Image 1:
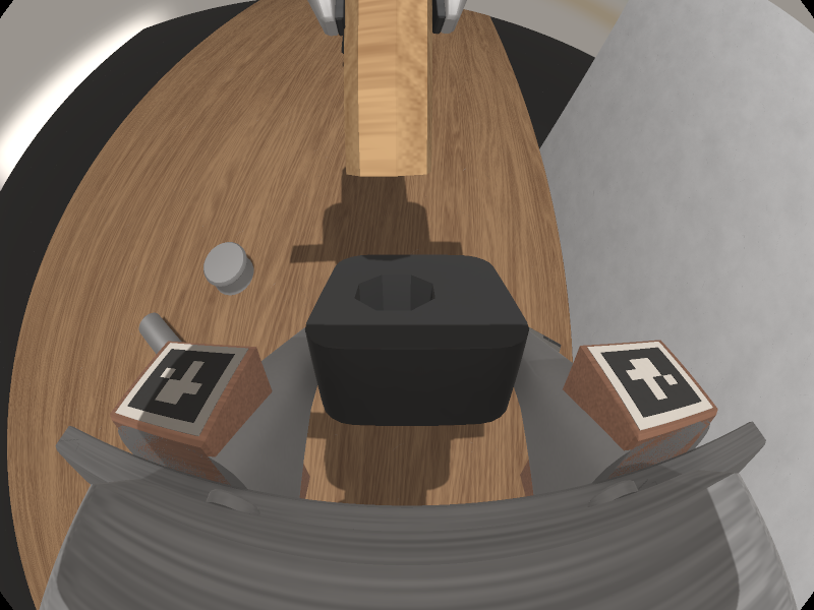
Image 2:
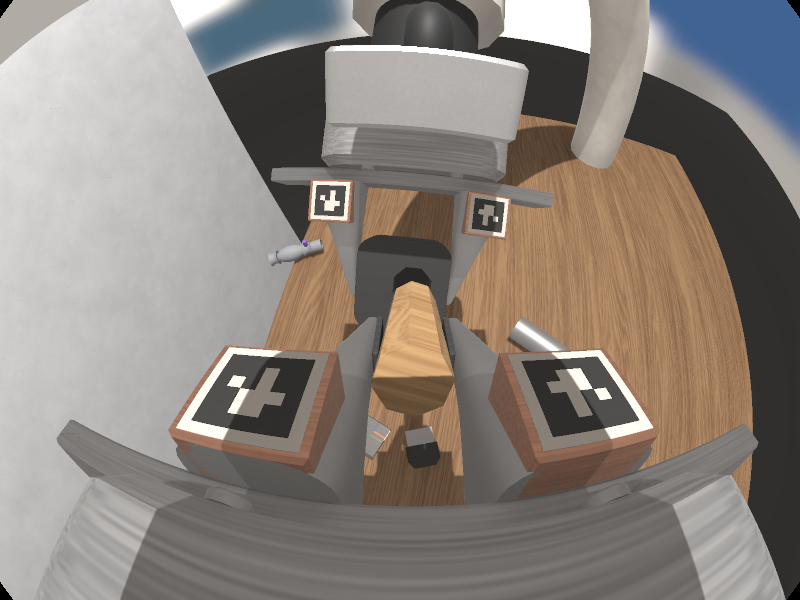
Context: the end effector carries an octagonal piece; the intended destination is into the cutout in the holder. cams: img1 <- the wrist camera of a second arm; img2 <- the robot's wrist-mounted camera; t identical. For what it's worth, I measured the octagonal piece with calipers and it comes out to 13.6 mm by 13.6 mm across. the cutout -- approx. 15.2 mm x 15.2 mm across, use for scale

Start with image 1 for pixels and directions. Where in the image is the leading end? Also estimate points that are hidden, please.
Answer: (389, 172)

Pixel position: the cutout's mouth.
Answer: (395, 290)

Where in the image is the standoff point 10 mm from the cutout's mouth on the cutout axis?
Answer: (394, 241)

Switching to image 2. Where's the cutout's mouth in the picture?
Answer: (411, 286)

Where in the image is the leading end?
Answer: (413, 302)

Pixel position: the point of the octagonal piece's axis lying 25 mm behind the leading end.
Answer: (413, 329)

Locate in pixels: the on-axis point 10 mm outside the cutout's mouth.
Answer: (411, 292)

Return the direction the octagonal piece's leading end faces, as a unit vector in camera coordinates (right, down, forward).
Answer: [0.04, -0.26, 0.96]

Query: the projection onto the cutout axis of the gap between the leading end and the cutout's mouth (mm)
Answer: 23

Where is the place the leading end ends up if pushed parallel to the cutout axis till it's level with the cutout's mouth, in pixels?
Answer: (413, 287)

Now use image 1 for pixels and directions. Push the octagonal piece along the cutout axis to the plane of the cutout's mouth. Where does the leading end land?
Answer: (391, 289)

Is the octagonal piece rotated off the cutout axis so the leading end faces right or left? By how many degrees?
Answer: 0.0°
